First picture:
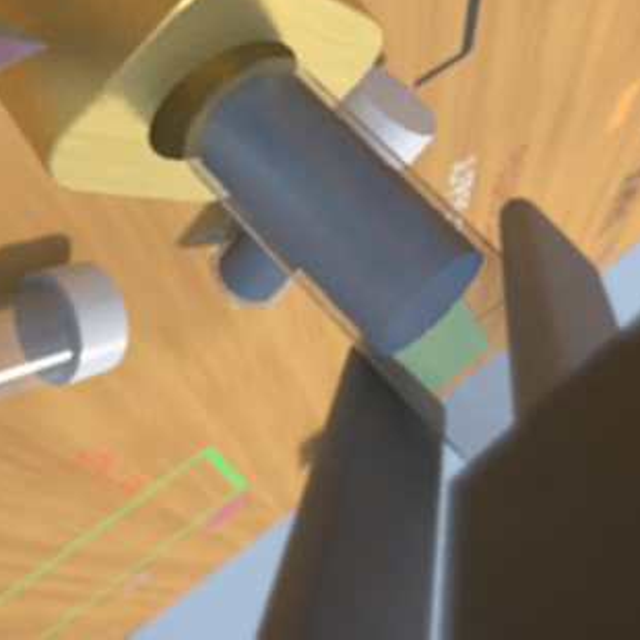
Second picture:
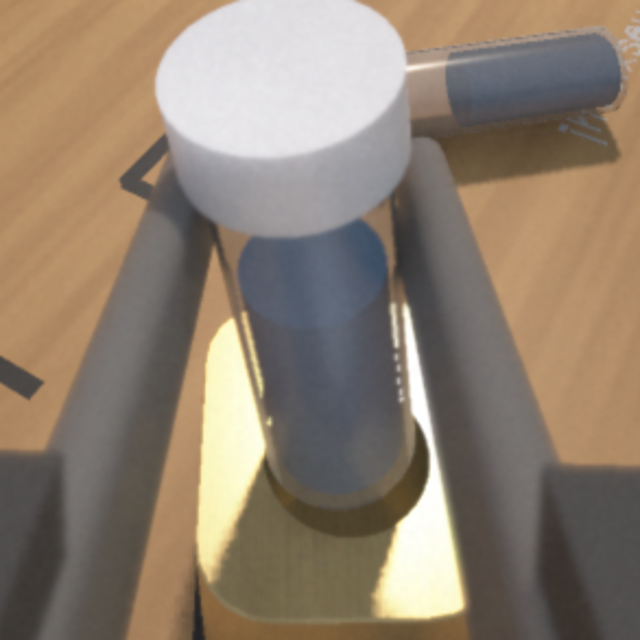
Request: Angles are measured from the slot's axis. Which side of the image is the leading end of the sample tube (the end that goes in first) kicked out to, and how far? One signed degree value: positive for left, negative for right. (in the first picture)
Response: 6.4°
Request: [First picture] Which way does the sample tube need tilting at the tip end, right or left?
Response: Right
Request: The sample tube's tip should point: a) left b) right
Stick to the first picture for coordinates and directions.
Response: b
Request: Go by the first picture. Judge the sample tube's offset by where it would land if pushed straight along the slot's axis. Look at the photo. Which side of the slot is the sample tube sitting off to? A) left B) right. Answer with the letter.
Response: B
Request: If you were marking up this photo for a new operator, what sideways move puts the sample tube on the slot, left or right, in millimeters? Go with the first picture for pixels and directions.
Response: Left, 0.8 mm
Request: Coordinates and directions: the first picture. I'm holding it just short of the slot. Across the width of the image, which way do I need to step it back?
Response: To the left.
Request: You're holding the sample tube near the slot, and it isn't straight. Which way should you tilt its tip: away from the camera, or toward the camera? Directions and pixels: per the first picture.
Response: toward
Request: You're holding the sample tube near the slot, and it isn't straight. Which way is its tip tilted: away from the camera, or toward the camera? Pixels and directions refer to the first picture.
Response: away
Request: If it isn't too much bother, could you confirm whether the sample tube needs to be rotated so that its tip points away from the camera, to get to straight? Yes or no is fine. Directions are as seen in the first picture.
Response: No
